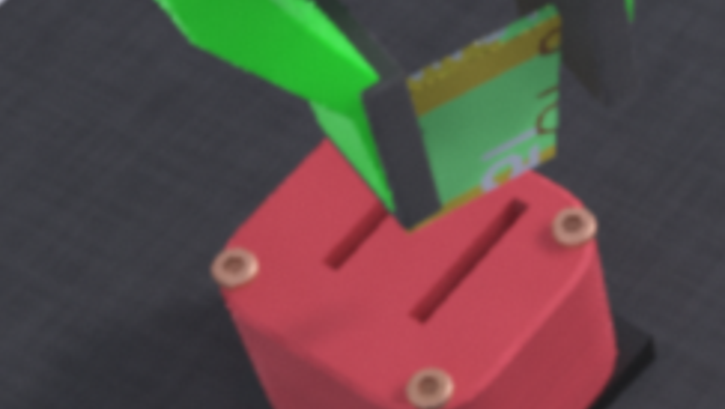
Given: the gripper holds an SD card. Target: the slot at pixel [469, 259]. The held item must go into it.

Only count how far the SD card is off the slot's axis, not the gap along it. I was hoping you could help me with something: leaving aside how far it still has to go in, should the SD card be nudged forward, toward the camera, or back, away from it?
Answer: back
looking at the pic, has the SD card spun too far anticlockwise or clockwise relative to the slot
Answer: clockwise
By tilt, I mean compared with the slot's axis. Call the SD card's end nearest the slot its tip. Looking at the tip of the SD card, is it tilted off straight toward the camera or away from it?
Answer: Away
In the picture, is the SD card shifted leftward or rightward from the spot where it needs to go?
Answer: It's shifted rightward.
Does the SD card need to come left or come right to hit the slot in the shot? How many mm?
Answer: Left, 3.7 mm
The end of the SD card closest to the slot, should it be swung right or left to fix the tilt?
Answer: It should be swung right.
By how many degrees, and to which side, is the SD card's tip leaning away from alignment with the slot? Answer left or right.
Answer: 8.0 degrees, left
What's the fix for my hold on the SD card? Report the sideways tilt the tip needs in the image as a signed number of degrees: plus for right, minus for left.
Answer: 8.0°
